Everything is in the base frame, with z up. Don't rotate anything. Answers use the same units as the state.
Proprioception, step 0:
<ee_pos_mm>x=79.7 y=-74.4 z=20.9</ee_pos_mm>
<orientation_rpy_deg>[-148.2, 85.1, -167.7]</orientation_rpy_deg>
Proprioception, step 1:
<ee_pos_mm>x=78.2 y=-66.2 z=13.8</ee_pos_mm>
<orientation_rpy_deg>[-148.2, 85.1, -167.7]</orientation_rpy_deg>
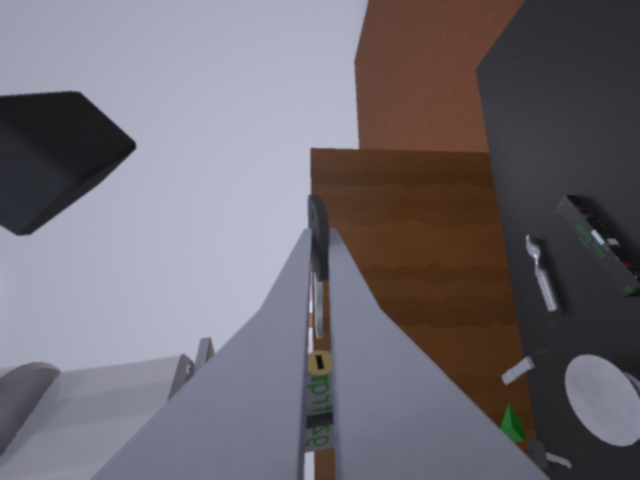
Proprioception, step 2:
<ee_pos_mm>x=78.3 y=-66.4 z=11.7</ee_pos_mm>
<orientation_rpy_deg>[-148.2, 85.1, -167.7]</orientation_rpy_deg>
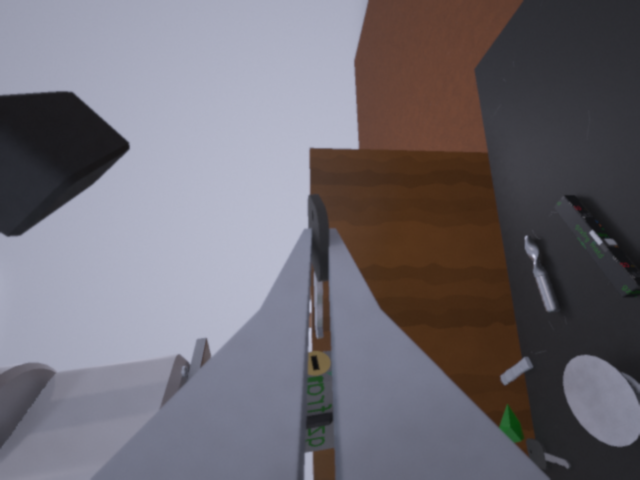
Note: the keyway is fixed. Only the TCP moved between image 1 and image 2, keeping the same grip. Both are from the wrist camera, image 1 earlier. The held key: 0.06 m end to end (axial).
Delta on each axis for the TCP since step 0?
x=-1.4 y=8.0 z=-9.2
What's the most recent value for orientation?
[-148.2, 85.1, -167.7]
